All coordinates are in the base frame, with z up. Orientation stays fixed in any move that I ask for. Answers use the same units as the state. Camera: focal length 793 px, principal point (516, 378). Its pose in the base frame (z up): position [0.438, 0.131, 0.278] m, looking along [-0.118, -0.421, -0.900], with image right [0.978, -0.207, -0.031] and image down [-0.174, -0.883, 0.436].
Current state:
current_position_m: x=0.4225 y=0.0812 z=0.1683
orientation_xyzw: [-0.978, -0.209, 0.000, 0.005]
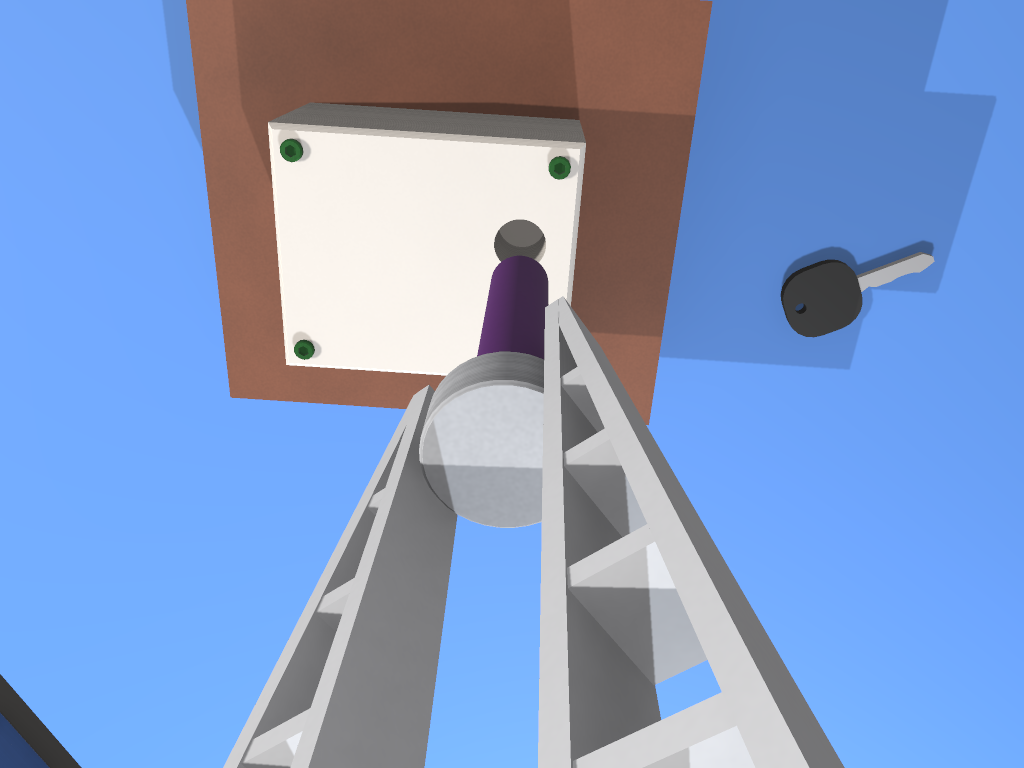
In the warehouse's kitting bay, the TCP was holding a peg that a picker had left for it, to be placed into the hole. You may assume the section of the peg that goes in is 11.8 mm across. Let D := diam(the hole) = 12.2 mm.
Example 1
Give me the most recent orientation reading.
[-0.978, -0.209, 0.000, 0.005]
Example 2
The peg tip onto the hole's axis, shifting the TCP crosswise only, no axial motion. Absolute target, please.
x=0.4219 y=0.0816 z=0.1683
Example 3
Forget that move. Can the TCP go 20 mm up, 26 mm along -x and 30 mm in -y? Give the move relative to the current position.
x=-0.0260 y=-0.0300 z=0.0200
